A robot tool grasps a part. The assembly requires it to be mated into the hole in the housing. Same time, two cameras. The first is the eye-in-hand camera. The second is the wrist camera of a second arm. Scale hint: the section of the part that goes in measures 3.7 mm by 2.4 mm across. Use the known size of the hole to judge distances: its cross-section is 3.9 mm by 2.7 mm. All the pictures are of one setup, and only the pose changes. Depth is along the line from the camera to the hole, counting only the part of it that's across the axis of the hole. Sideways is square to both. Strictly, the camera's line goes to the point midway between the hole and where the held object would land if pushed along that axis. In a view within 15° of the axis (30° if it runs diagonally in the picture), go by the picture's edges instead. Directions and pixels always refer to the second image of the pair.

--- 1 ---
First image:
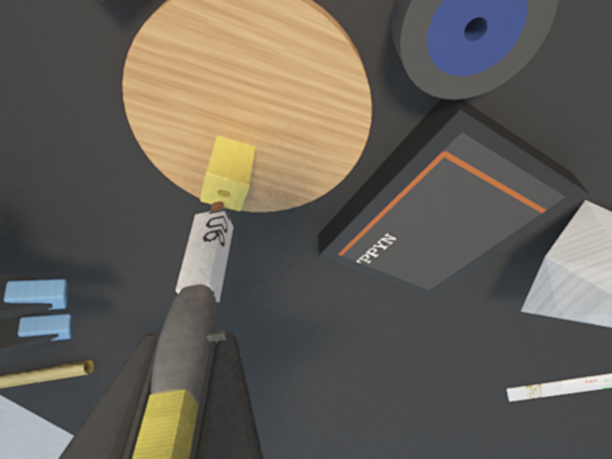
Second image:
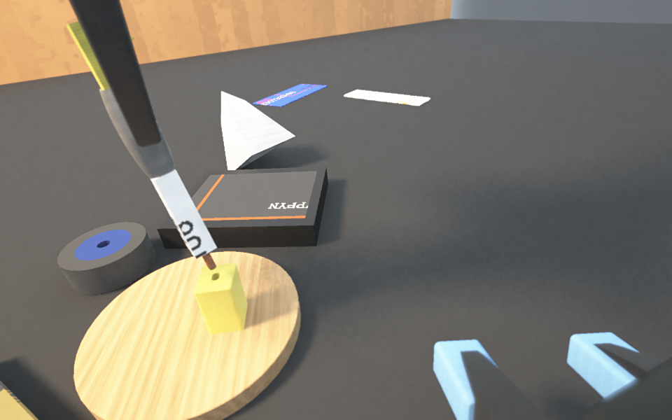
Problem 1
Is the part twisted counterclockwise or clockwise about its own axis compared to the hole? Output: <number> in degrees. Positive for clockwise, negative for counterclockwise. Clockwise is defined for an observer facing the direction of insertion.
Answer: -32.5

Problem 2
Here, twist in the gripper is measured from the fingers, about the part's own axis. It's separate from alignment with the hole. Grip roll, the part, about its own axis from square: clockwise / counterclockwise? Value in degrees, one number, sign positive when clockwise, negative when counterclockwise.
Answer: -10.7
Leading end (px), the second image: (212, 266)
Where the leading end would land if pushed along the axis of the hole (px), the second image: (216, 278)
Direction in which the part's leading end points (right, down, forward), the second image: [0.21, 0.82, 0.52]

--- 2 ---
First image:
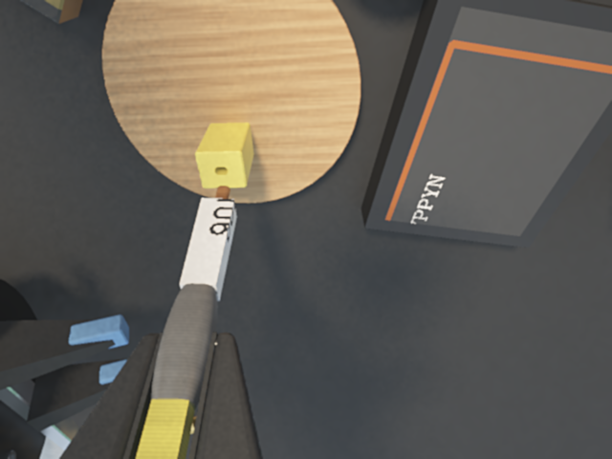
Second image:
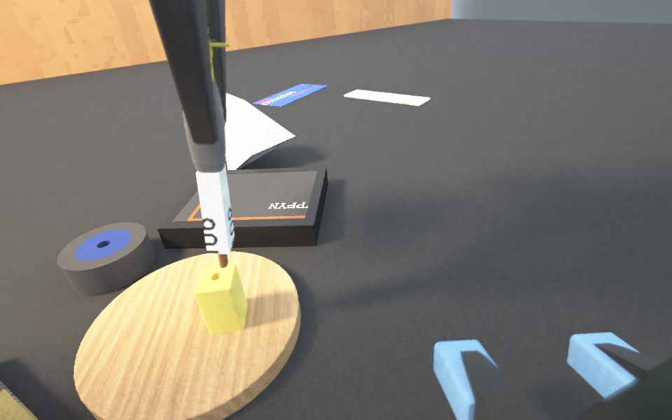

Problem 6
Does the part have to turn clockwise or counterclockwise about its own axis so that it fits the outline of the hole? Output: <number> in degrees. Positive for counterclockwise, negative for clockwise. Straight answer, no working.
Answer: 3.5

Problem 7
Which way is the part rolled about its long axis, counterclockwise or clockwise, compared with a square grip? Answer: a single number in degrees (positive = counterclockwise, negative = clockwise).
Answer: -3.5
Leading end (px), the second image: (224, 264)
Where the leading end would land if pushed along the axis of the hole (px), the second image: (226, 273)
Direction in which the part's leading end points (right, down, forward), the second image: [-0.06, 0.86, 0.51]

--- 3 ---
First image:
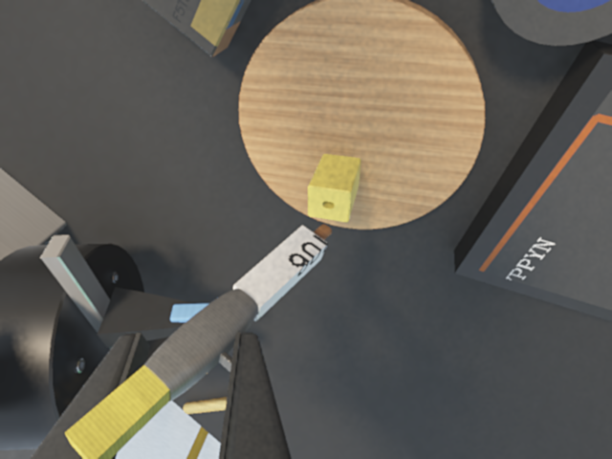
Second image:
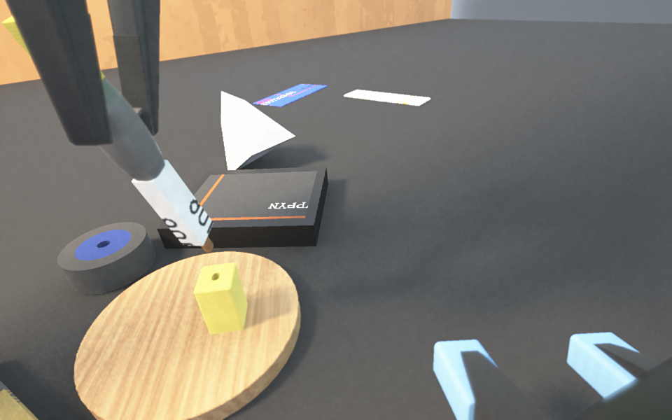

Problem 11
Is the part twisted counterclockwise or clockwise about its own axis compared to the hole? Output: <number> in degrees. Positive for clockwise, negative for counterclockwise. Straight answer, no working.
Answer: 16.5

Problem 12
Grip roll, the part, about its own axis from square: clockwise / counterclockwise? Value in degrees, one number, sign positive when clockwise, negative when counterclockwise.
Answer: 20.5
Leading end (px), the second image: (209, 247)
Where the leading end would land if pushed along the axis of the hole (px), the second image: (217, 272)
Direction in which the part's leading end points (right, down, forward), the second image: [0.15, 0.63, 0.76]

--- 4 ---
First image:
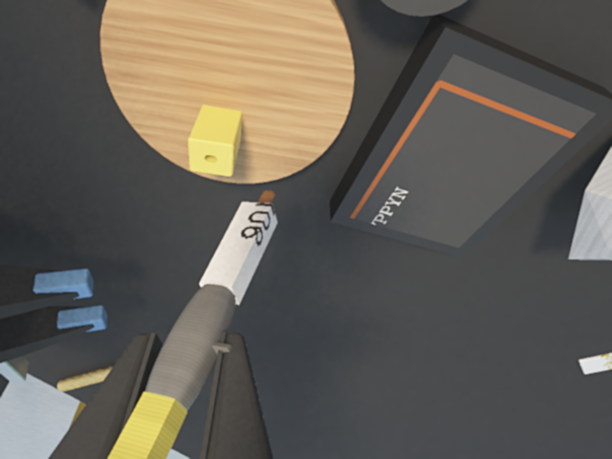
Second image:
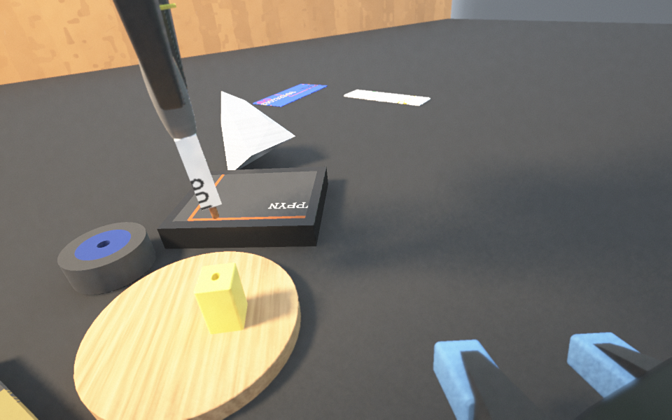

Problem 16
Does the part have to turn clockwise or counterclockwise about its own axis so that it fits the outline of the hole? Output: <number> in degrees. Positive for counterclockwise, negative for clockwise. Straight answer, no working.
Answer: -19.1

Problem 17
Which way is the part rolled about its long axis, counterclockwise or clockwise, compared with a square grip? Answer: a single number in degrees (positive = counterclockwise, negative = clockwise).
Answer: 7.4
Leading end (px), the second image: (215, 215)
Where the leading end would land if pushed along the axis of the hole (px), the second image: (223, 243)
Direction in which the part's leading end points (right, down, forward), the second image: [0.03, 0.71, 0.71]
